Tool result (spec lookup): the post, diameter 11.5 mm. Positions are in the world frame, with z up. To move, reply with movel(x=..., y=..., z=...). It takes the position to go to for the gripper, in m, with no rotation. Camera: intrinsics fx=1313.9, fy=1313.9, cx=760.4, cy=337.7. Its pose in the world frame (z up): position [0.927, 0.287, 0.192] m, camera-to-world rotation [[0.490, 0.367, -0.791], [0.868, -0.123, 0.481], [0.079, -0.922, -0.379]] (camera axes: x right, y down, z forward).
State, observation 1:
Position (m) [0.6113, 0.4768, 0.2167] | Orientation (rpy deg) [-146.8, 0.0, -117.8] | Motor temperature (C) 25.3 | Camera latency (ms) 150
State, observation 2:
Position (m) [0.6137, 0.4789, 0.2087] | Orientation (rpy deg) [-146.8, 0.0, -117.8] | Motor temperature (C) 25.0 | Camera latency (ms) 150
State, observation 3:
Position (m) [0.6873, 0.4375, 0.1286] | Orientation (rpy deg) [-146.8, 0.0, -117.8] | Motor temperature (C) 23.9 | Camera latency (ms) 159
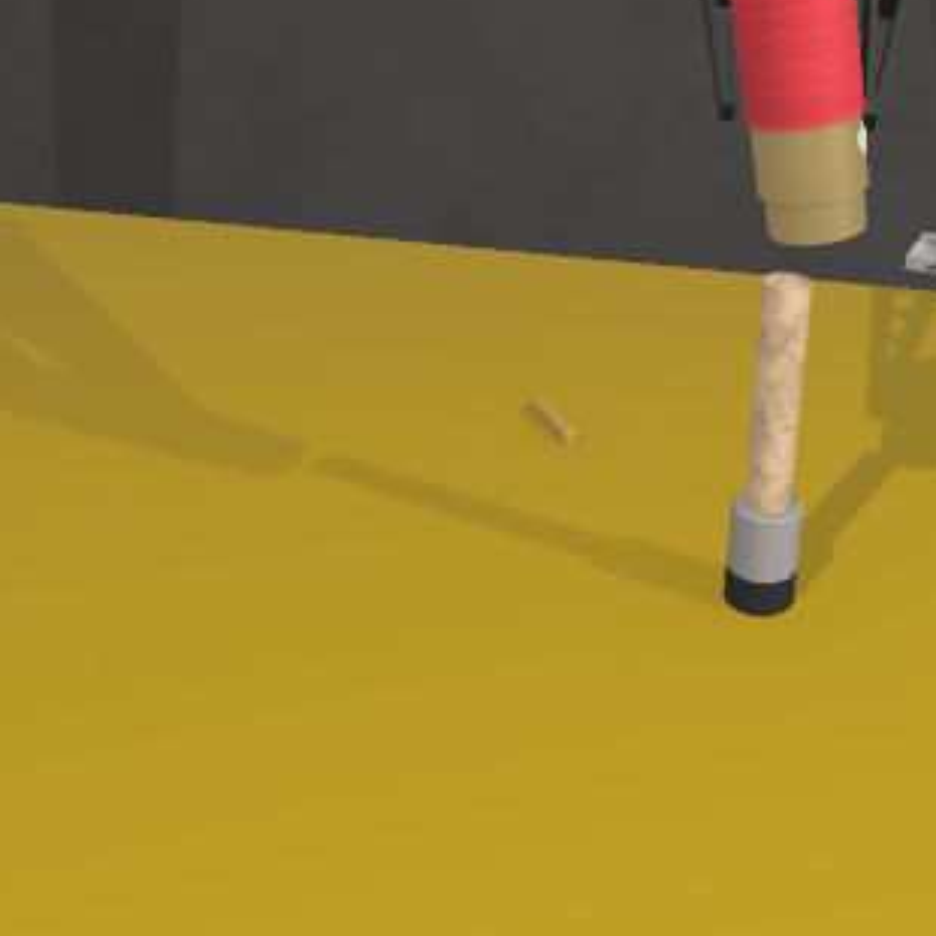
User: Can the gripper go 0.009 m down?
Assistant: movel(x=0.6873, y=0.4375, z=0.1196)

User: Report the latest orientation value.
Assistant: [-146.8, 0.0, -117.8]
